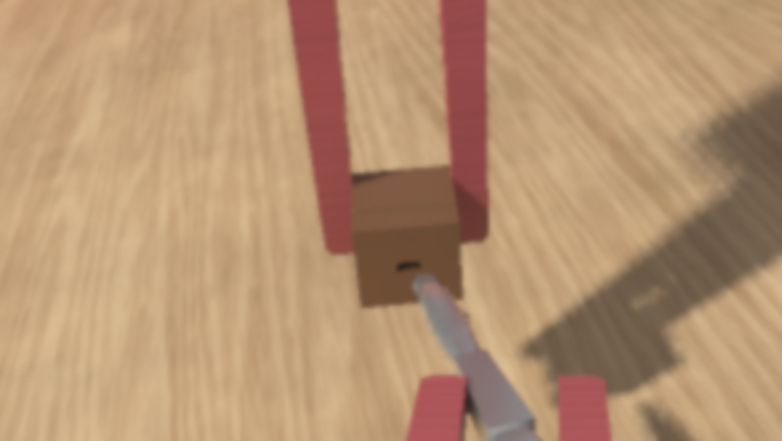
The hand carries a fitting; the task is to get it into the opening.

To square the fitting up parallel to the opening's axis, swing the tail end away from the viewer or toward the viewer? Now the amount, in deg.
0°
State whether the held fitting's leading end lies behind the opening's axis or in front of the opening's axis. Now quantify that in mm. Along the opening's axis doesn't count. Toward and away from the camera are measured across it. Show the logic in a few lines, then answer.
Tip at [421, 276], opening at [409, 266]
Gap along the axis ≈ 7.4 mm
Pushed straight in, it lands at [419, 254]
Its miss has a component of 11.5 px toward the viewer
Scale that way ≈ 4.85 px/mm
Offset = 11.5 / 4.85 = 2.4 mm
So: in front, 2.4 mm
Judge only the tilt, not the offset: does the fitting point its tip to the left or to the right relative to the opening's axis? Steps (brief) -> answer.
Tip at [421, 276]
30 mm back along its center line: [475, 374]
If it were straight, that would be at [433, 383]
The difference has a component of 43.6 px to the right
At about 6.77 px/mm, that's 43.6 / 6.77 = 6.4 mm
Its tail end leans asin(6.4 / 30) = 12° that way, so its tip points to the left
So: left
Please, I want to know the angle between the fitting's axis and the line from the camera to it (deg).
34°
